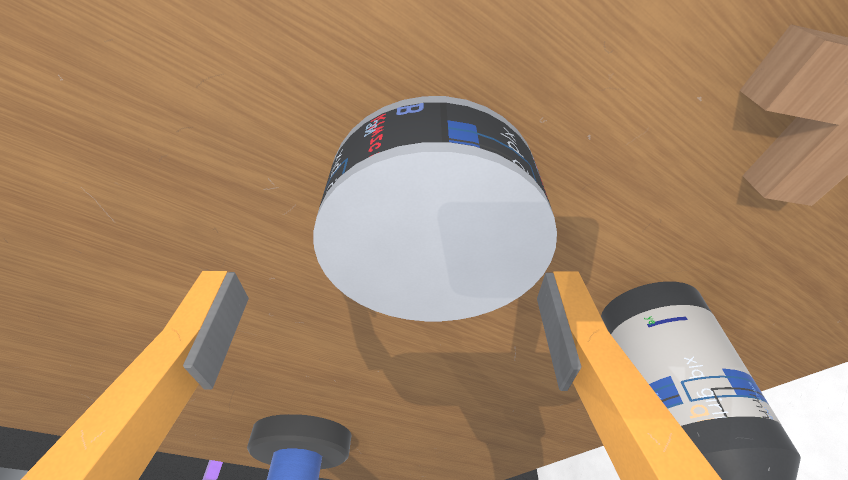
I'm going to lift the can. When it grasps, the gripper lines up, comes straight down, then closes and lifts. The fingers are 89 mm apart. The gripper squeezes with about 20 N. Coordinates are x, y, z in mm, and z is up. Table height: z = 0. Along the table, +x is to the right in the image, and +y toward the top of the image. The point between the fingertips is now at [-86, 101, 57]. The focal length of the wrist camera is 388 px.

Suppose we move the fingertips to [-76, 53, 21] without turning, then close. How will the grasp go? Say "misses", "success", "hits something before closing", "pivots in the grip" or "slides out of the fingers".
slides out of the fingers

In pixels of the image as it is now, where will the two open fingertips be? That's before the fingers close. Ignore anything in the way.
[325, 289] and [523, 289]

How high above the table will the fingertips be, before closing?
21 mm
